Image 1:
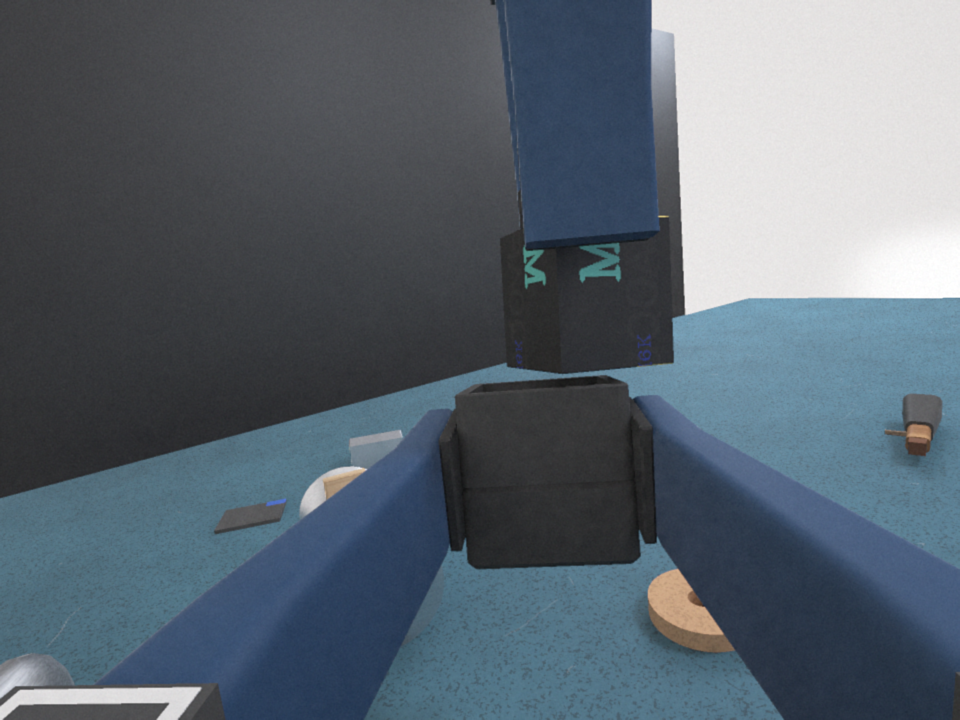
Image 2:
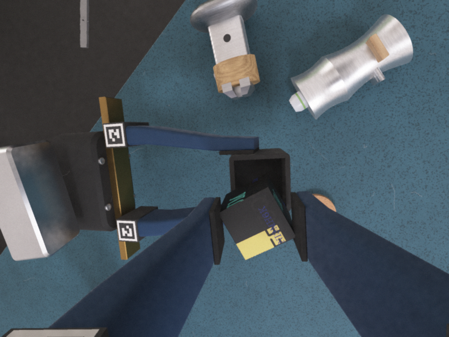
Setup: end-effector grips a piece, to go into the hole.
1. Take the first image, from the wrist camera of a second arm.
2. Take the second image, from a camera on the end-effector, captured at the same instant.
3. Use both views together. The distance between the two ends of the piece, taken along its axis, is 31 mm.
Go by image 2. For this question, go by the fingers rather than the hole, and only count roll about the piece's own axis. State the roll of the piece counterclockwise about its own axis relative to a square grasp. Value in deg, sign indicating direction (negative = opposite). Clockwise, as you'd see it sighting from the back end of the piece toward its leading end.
+25
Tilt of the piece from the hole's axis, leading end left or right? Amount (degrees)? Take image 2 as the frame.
Right, 3°
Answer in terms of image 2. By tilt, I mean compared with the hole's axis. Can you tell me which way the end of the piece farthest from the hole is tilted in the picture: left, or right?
Left
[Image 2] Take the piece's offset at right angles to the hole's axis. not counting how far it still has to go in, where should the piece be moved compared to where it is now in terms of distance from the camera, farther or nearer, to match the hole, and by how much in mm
nearer, 10 mm
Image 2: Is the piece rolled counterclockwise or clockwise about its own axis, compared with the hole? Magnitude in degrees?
Counterclockwise, 26°
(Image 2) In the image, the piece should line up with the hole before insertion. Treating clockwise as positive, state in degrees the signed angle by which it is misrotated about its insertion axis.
-26°
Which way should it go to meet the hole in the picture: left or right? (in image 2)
Right
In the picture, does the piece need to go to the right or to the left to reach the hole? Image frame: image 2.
It needs to go to the right.
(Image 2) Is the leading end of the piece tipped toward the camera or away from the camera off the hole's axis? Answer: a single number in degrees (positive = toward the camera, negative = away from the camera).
+1
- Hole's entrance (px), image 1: (539, 383)
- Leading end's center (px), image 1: (585, 365)
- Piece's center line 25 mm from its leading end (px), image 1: (580, 255)
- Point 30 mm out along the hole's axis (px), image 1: (530, 256)
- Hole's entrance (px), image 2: (260, 184)
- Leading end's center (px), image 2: (257, 203)
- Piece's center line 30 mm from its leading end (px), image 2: (256, 223)
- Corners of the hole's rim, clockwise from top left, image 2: (233, 160), (285, 158), (286, 207), (236, 209)
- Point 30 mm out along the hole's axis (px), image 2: (262, 198)
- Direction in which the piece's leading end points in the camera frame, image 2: [0.14, -0.19, 0.97]
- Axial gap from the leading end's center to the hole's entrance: 4 mm
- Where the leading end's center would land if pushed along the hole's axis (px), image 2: (257, 201)
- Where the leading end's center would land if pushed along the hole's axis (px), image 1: (586, 381)
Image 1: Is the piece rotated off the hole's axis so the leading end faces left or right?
Left
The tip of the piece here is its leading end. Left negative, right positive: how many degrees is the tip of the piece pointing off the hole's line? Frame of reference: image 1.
-2°
